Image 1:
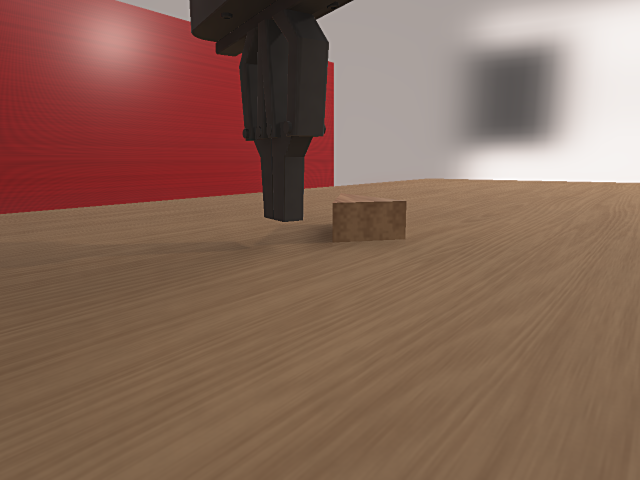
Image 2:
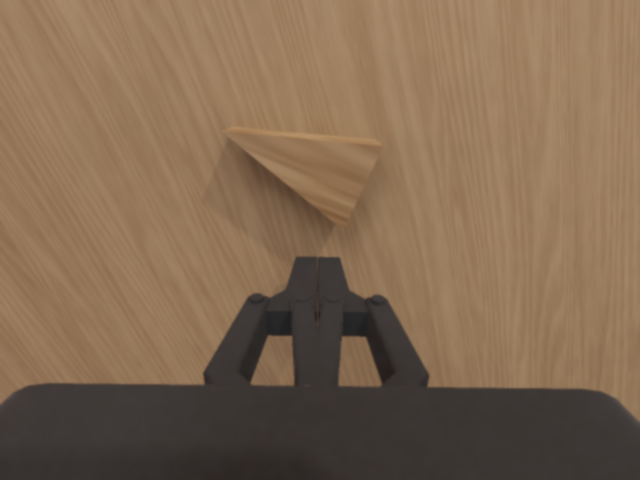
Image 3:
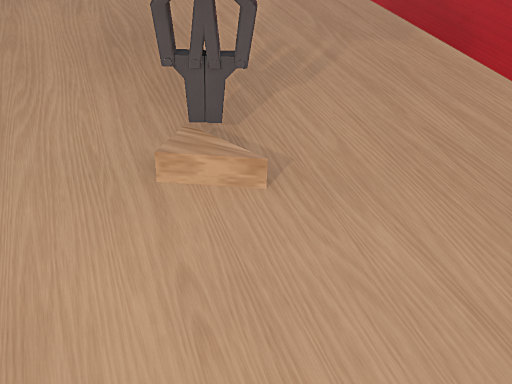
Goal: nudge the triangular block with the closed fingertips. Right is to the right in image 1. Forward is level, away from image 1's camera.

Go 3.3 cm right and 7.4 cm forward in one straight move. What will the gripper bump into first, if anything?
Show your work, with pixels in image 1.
Path of the gripper's tip: (283, 218) to (346, 202)
Height above the table: 1.2 cm to 1.2 cm
After 4.0 cm, a finger hits the triangular block at (337, 197).
Answer: The triangular block
